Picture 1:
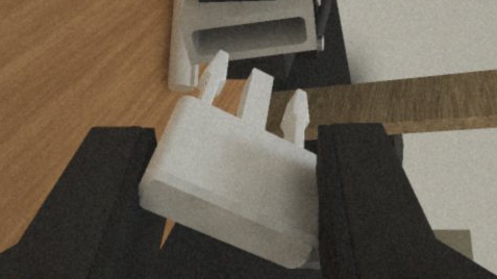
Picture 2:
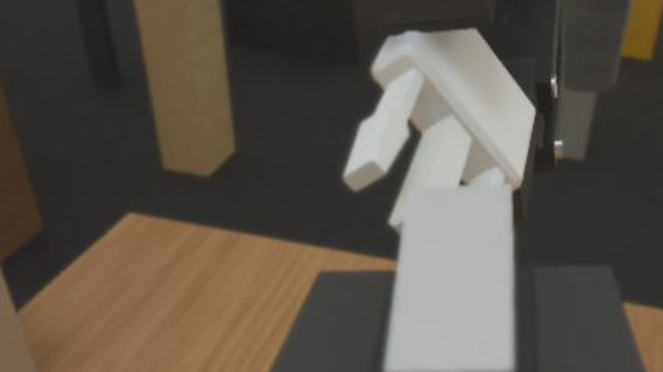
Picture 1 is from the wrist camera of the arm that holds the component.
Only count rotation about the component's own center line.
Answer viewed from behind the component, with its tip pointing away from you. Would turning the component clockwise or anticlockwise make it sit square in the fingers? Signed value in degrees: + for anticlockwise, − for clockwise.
28
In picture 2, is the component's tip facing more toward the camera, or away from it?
toward
